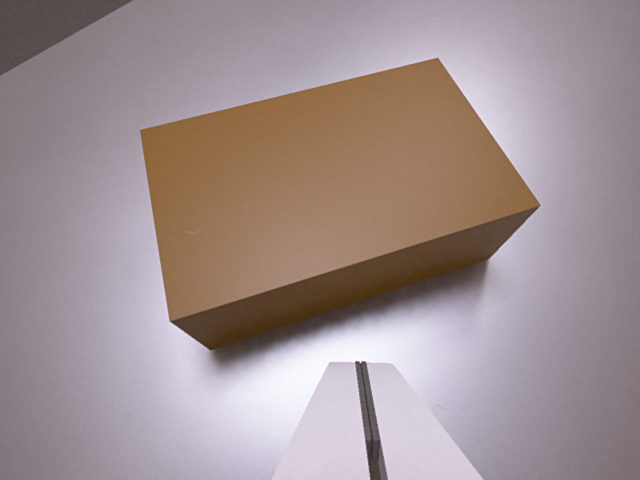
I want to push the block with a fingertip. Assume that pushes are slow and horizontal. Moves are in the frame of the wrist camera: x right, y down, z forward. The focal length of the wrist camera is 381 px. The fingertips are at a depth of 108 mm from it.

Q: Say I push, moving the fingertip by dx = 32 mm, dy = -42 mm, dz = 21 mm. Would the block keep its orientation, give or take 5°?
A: No.

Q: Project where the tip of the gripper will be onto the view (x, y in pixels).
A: [446, 224]

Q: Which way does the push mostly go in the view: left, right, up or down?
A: up

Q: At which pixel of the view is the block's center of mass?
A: [327, 199]
